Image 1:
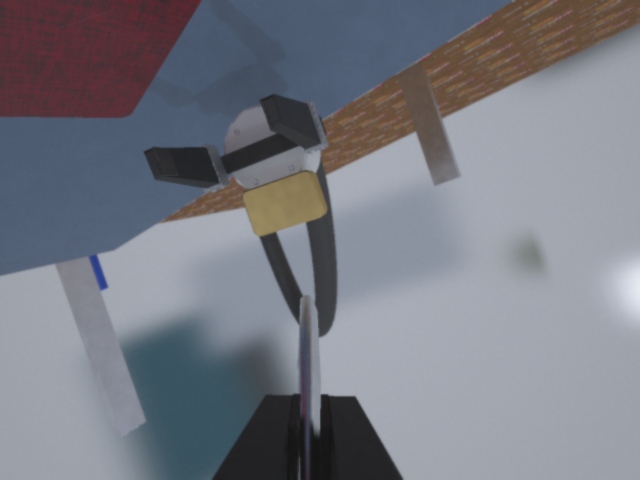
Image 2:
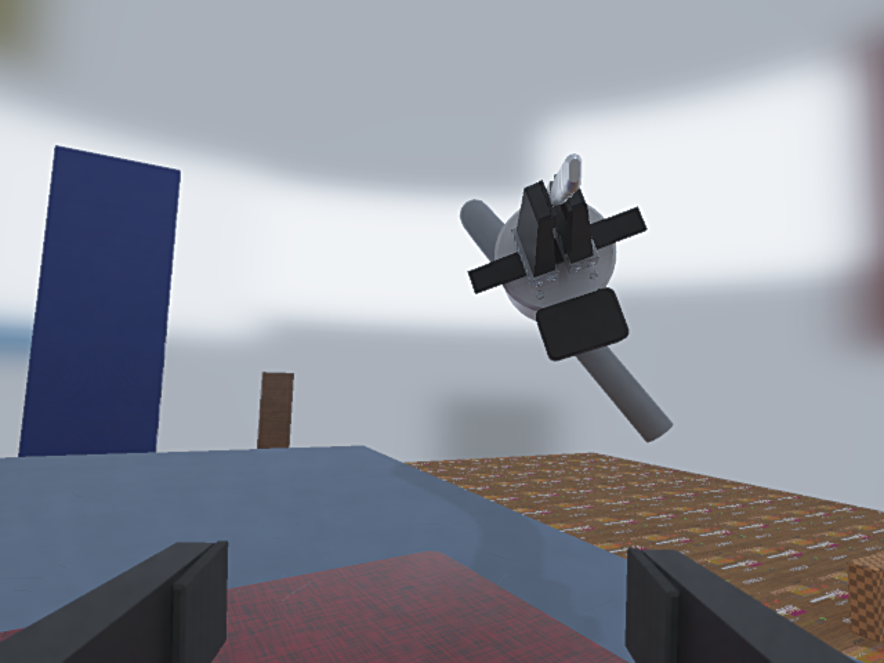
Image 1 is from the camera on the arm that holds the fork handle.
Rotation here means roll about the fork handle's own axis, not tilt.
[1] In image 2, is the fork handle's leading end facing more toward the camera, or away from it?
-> toward
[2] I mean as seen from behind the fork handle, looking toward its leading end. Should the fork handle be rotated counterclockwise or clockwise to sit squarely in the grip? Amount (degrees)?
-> clockwise, 21°
